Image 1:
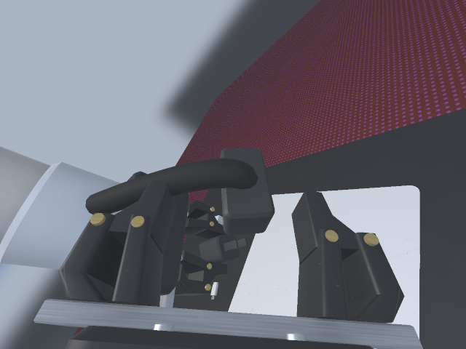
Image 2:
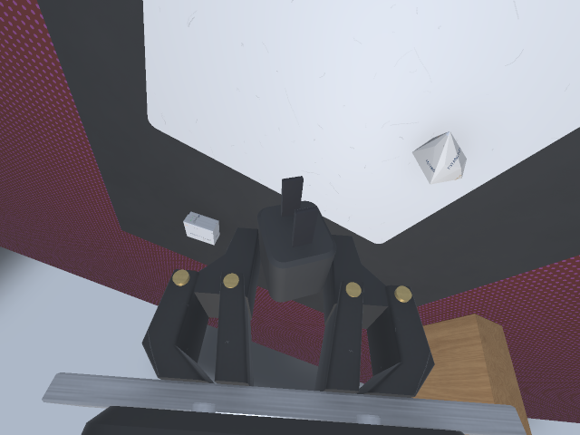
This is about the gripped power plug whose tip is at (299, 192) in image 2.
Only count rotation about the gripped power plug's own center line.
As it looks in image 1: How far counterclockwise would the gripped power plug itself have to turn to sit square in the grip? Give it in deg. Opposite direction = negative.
-20

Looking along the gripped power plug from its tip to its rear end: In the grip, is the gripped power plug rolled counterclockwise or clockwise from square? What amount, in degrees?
Counterclockwise, 20 deg

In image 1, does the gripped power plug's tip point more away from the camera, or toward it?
Toward

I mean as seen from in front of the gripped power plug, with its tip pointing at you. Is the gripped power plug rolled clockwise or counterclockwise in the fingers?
Counterclockwise
